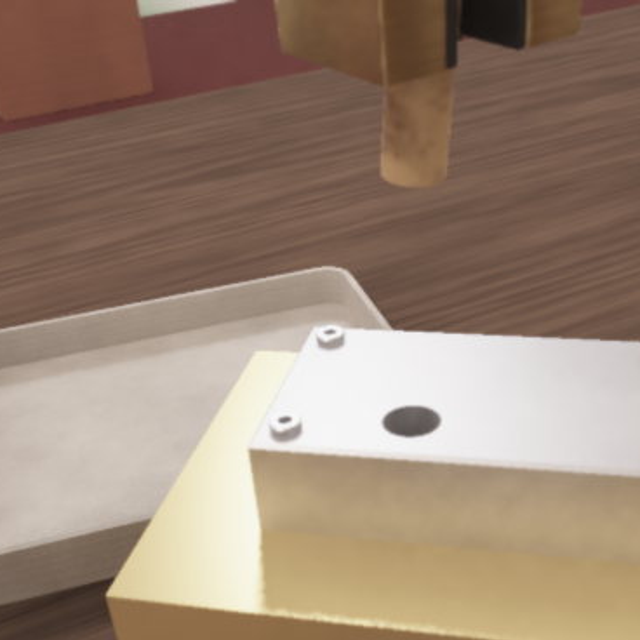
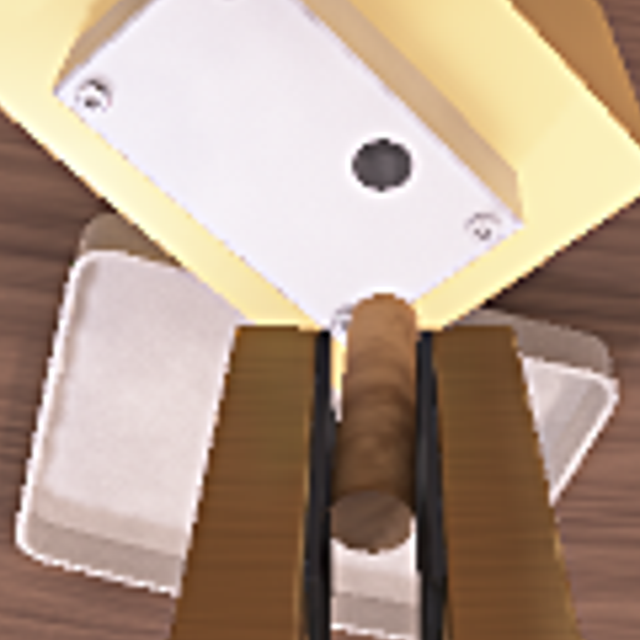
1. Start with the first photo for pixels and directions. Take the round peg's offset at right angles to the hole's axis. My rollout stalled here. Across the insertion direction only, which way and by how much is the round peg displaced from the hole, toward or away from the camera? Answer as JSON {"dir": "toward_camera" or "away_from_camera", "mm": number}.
{"dir": "toward_camera", "mm": 3}
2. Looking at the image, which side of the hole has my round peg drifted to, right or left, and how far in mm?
Right, 2 mm
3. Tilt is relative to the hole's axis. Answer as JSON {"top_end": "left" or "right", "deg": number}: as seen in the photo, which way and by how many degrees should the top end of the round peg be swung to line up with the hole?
{"top_end": "left", "deg": 5.8}
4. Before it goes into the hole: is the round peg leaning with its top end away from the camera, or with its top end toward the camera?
toward
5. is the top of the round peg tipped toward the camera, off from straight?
yes
